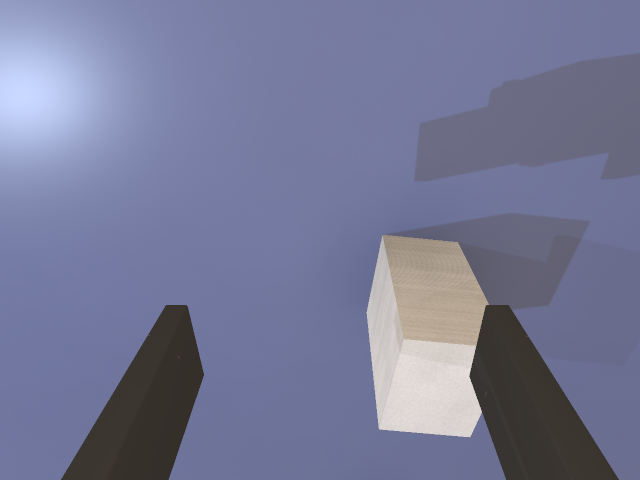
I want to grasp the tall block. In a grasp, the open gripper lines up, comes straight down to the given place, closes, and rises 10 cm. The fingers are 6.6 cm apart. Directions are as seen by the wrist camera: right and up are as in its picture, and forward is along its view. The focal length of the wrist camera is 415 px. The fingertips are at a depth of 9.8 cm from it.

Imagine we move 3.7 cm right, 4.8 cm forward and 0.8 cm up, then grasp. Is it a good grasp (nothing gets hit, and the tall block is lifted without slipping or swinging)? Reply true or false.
true

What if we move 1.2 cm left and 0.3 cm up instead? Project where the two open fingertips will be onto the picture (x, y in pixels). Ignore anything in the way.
(148, 330) and (427, 331)

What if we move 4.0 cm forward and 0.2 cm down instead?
(231, 318) and (431, 318)

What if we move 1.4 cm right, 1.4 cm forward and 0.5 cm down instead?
(263, 348) and (510, 348)

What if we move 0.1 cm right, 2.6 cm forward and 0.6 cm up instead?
(224, 302) and (446, 301)

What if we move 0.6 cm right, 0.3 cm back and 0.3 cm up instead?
(216, 332) and (507, 332)
